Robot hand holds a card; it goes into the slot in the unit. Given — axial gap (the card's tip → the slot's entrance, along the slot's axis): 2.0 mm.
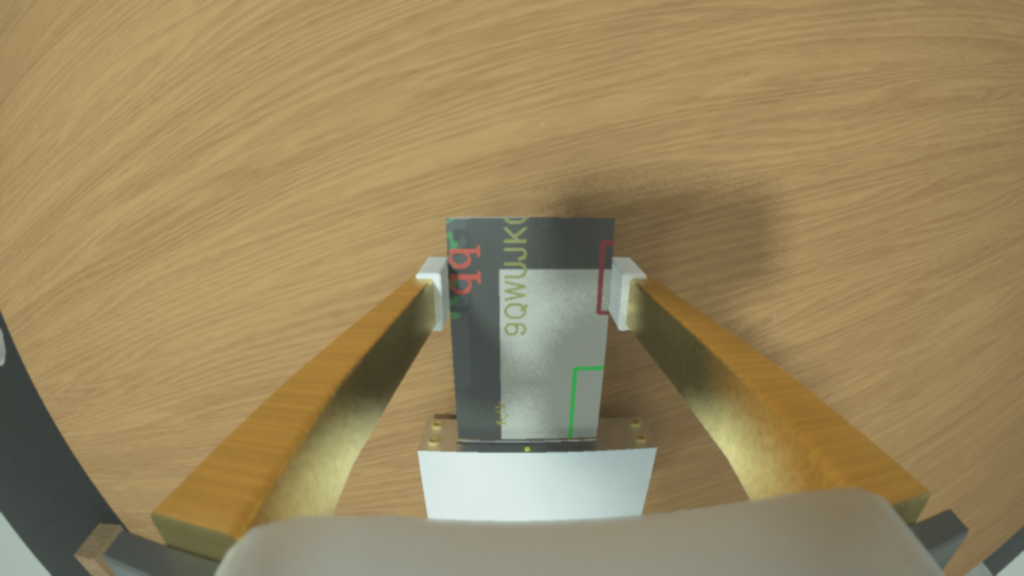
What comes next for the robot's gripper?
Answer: It's lined up and straight, so slide it straight in.
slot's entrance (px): (527, 442)
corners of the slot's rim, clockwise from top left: (458, 440), (595, 439), (596, 442), (457, 443)
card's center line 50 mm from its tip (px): (529, 322)
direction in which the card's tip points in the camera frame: [0.00, 0.94, 0.33]
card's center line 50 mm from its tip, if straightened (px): (529, 321)
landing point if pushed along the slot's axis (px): (527, 442)
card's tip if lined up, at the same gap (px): (527, 438)
